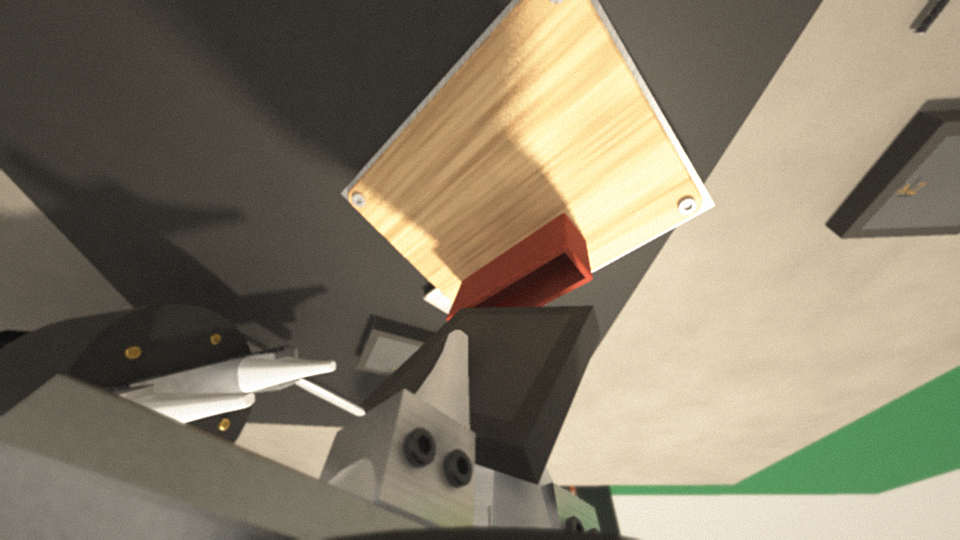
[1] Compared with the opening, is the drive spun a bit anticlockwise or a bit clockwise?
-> clockwise

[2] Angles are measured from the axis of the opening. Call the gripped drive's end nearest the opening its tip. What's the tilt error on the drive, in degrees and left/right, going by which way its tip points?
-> 20° right

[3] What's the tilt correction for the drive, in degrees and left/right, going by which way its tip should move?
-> 20° left

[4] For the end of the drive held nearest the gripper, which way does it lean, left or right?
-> left

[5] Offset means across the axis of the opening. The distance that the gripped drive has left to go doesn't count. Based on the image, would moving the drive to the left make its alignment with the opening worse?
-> No

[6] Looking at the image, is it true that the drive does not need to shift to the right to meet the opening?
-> Yes

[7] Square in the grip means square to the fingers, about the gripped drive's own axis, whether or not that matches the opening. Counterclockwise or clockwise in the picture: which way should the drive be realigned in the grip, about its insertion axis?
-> counterclockwise

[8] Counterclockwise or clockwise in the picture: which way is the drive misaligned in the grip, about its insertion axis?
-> clockwise
